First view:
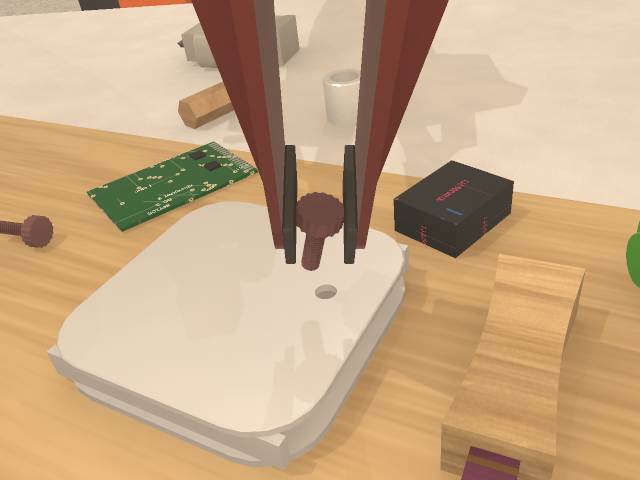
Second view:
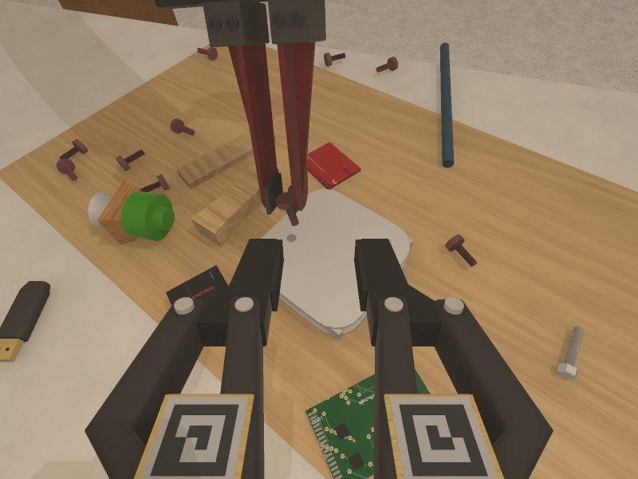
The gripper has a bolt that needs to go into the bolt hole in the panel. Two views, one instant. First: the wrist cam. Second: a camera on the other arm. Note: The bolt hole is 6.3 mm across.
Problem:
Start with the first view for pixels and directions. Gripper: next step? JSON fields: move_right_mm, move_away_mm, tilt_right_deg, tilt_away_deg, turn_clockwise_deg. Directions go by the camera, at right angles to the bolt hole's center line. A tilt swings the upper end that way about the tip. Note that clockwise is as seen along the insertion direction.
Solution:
{"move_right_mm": 3.2, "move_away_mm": 2.7, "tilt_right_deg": -13, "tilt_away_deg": 11, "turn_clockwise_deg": 0}

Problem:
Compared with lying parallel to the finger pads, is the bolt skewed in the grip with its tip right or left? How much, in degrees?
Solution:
8° left

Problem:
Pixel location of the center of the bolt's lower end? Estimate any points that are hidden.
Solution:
(310, 264)

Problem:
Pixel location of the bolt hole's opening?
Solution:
(325, 291)

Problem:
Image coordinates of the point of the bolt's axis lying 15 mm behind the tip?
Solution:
(318, 224)

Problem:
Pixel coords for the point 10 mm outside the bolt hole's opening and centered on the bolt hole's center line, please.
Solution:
(322, 263)

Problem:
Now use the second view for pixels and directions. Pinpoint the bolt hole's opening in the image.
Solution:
(291, 238)

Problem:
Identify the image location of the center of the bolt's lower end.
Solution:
(295, 223)

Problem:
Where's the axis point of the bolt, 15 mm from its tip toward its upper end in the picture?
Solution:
(287, 204)

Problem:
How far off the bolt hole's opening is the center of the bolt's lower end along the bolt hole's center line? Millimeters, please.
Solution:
12.5 mm

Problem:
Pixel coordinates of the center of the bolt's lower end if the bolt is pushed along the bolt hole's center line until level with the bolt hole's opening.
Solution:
(297, 235)

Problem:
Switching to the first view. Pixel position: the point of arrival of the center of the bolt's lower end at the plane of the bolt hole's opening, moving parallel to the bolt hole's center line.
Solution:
(315, 299)
